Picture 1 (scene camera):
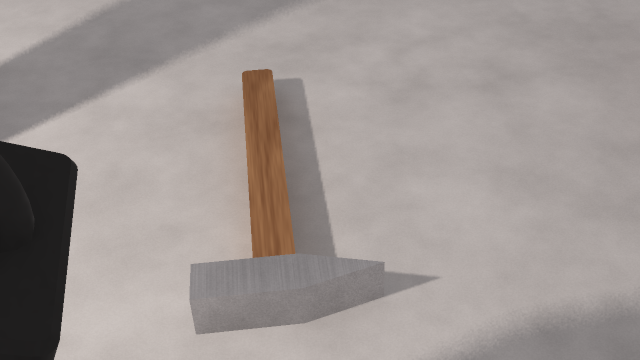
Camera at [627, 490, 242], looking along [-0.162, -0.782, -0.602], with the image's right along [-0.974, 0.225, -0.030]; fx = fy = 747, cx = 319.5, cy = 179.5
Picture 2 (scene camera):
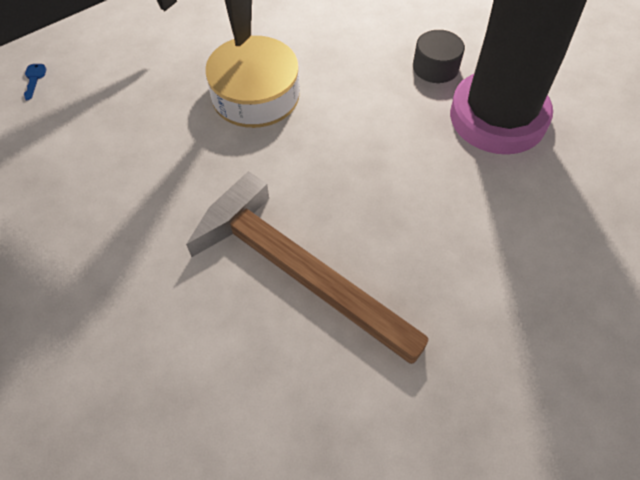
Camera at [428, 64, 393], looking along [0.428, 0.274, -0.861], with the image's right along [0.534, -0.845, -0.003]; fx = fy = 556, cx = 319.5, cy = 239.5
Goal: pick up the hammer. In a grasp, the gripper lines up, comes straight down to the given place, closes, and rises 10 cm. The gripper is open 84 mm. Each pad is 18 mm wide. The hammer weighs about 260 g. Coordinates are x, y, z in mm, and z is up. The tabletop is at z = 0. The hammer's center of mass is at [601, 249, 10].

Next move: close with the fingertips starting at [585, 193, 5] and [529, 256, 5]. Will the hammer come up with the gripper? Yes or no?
No
